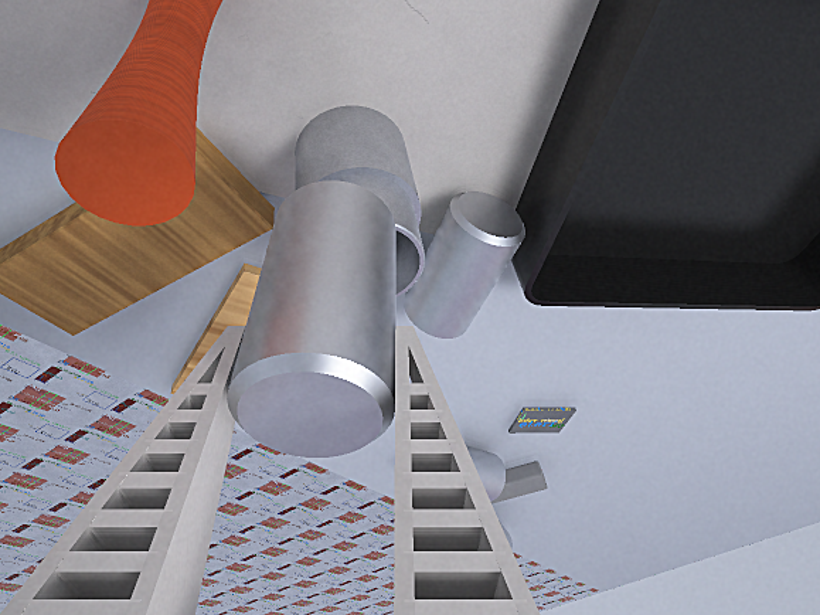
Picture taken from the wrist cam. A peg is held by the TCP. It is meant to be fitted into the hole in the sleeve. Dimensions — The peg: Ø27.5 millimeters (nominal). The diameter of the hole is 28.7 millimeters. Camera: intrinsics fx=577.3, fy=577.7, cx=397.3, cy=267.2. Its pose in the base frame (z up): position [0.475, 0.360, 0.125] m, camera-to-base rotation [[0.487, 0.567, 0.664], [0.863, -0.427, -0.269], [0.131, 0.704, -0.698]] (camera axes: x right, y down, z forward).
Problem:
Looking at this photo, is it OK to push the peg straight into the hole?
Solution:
Not yet. Swing the peg's back end 7 degrees right and 5 degrees away from the camera, pivoting on its leading end. Shift the peg 6.0 mm right and 18.8 mm away from the camera. Then slide it straight in.
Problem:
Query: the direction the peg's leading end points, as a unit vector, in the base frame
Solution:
[0.14, 0.07, -0.99]
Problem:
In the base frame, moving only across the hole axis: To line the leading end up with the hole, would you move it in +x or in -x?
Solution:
+x
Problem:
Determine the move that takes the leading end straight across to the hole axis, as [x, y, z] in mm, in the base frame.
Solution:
[19.4, -3.6, 0.0]
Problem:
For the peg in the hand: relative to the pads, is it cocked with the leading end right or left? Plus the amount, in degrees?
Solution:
0 degrees
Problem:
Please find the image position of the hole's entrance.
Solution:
(365, 267)
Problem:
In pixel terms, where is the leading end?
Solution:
(336, 226)
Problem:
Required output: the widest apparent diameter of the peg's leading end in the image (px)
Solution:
102
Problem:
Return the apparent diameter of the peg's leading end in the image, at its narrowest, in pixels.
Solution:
81
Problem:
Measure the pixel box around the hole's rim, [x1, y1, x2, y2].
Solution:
[309, 225, 419, 303]
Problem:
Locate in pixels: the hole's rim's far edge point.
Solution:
(368, 303)
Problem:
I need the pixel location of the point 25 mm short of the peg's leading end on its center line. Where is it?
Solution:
(326, 302)
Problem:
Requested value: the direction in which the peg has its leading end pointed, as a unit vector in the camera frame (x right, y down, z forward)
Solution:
[0.00, -0.65, 0.76]
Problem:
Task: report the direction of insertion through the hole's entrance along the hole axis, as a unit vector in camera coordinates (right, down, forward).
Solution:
[-0.13, -0.70, 0.70]
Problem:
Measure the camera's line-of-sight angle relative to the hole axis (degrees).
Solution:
45
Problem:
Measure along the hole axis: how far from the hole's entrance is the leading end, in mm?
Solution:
4.7 mm
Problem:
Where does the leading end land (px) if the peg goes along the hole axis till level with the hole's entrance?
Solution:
(335, 213)
